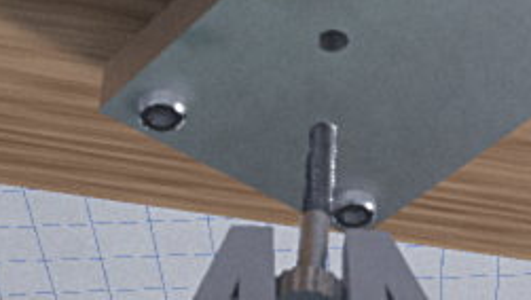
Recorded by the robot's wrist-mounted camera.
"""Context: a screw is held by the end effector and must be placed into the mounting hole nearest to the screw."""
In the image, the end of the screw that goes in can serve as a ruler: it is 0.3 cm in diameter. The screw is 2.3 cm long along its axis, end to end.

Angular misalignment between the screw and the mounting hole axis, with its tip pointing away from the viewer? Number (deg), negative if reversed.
5
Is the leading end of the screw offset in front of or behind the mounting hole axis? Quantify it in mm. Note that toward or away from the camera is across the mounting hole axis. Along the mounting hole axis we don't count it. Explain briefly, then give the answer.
Tip at (323, 130), mounting hole at (332, 41)
Gap along the axis ≈ 10.9 mm
Pushed straight in, it lands at (320, 53)
Its miss has a component of 11.6 px away from the viewer
Scale that way ≈ 6.06 px/mm
Offset = 11.6 / 6.06 = 1.9 mm
Answer: 1.9 mm behind
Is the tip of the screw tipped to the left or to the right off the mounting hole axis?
right
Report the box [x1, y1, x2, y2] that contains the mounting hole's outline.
[316, 29, 348, 52]
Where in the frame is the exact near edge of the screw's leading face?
(322, 120)
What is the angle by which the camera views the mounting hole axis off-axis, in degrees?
47
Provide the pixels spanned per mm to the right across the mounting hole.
8.8
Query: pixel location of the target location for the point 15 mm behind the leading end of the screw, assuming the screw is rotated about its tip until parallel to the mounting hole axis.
(327, 255)
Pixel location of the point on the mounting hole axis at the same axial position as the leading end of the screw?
(336, 117)
